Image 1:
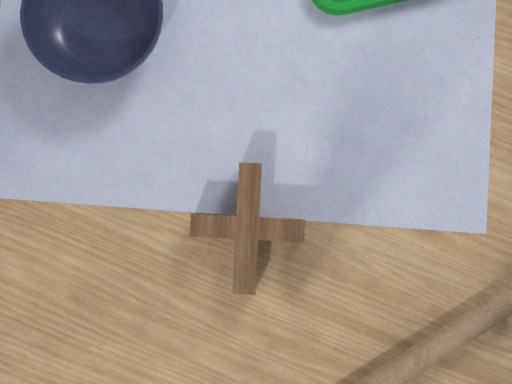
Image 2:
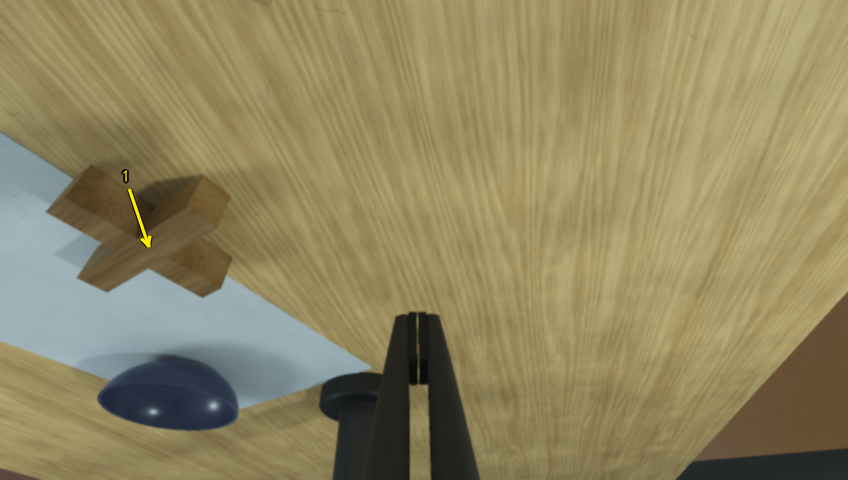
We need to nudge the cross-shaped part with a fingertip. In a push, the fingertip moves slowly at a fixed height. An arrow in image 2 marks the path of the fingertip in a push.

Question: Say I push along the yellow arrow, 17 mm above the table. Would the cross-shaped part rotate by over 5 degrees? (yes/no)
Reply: no
